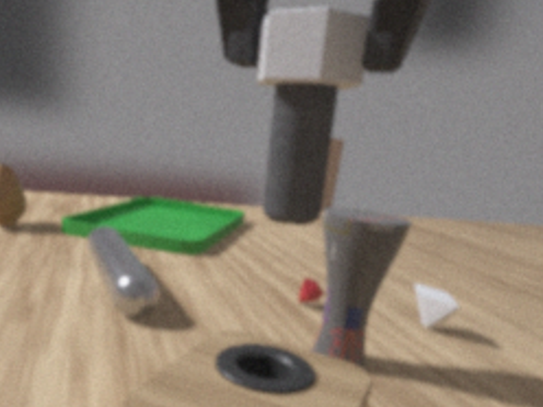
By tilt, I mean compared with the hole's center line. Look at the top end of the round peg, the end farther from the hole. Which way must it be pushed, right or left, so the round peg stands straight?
Right
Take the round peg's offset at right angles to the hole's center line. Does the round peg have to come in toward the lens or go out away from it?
in
